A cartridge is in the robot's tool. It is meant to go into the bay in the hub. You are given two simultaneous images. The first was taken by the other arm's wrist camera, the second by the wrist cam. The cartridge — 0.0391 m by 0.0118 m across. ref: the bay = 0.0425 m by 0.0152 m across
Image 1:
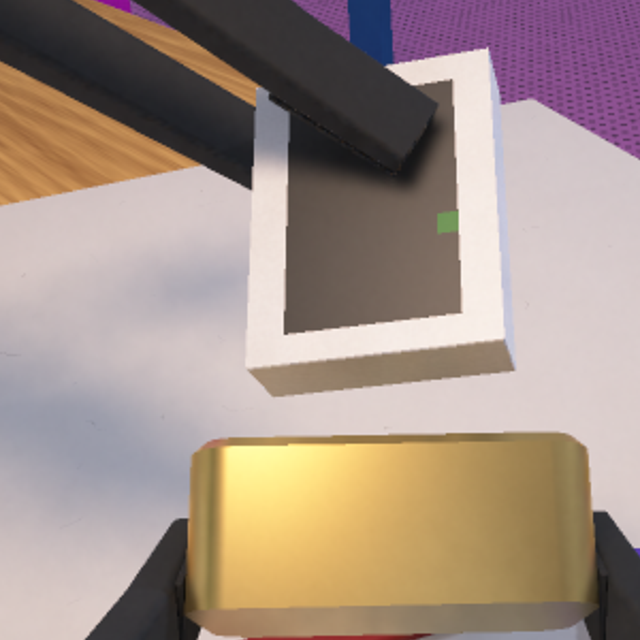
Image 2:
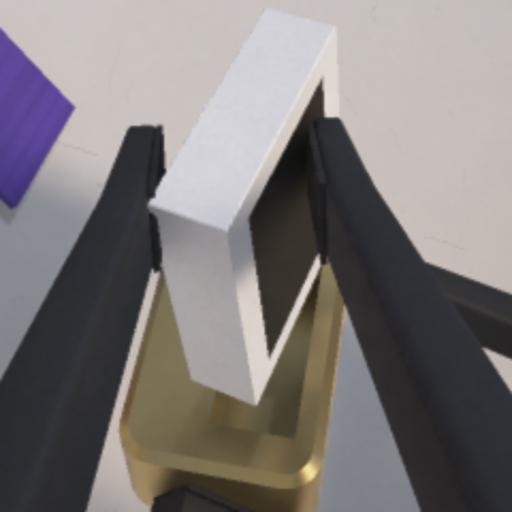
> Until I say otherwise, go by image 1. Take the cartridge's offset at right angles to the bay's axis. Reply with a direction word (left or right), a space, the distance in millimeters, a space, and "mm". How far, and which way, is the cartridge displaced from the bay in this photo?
left 2.2 mm

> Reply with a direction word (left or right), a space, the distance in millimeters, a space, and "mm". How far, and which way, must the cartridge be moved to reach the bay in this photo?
right 2.2 mm

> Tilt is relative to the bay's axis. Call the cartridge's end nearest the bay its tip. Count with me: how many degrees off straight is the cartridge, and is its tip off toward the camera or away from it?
3.7 degrees, toward the camera.
